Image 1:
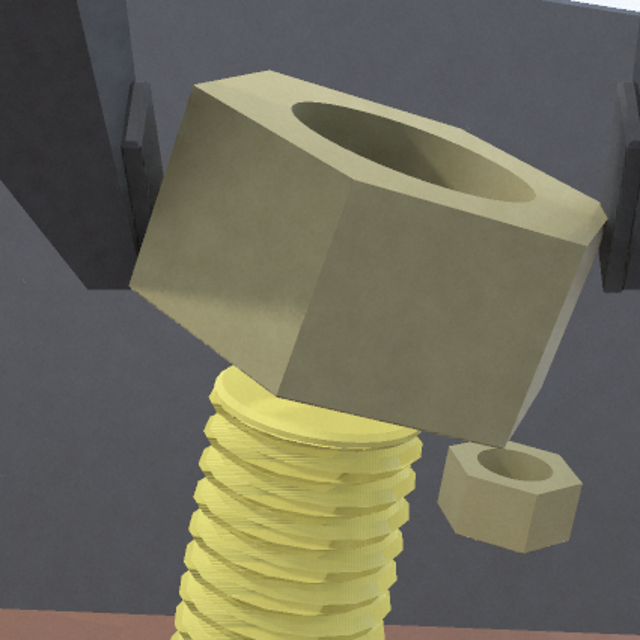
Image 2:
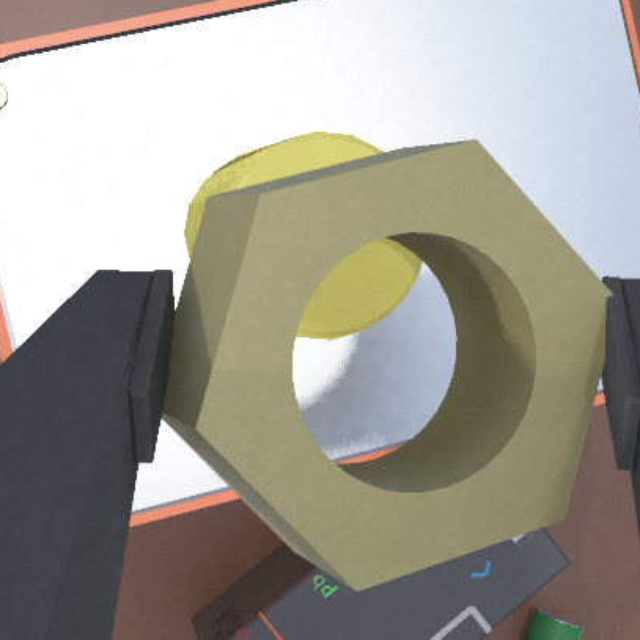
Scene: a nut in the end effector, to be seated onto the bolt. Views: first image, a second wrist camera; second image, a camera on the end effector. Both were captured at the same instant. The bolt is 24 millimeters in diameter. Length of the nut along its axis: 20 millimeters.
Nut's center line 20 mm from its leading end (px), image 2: (416, 362)
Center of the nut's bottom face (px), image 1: (344, 341)

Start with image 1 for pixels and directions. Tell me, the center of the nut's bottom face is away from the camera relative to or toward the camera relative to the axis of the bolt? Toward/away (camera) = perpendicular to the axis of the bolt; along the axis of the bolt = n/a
Toward

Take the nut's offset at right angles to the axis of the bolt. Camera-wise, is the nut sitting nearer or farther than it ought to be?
nearer
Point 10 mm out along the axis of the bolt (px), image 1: (337, 306)
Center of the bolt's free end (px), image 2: (327, 235)
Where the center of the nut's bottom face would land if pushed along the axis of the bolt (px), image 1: (326, 435)
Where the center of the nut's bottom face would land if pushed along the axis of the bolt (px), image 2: (333, 340)
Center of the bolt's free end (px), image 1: (321, 393)
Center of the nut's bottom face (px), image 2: (348, 347)

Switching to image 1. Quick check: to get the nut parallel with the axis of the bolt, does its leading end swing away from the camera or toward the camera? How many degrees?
0 degrees
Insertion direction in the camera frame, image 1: [-0.18, 0.94, 0.30]
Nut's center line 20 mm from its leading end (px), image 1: (412, 154)
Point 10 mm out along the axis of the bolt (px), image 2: (341, 236)

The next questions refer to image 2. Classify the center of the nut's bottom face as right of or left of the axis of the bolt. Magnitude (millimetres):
Right, 0.8 mm

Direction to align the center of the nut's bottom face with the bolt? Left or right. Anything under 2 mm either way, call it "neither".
neither
